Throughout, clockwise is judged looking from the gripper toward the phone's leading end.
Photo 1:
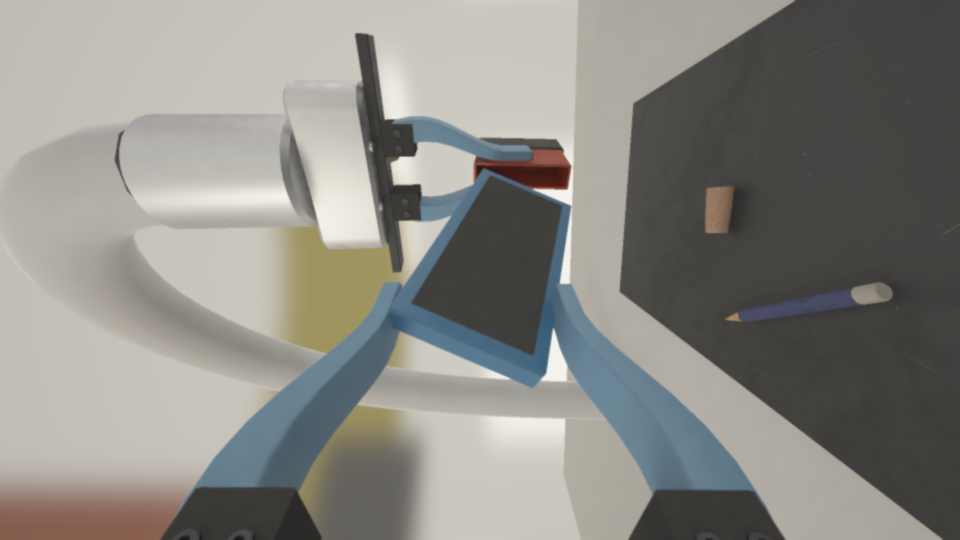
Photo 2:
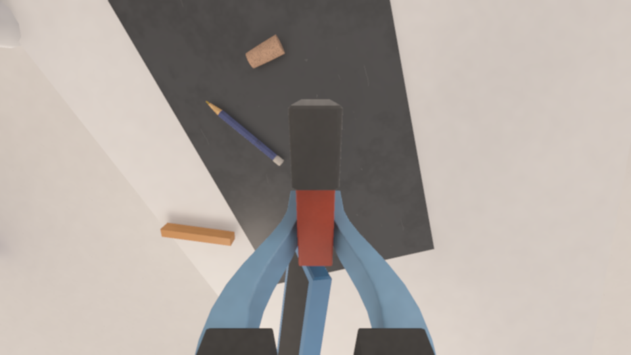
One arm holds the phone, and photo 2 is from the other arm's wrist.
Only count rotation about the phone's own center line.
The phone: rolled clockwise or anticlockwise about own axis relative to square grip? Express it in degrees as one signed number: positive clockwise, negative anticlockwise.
16
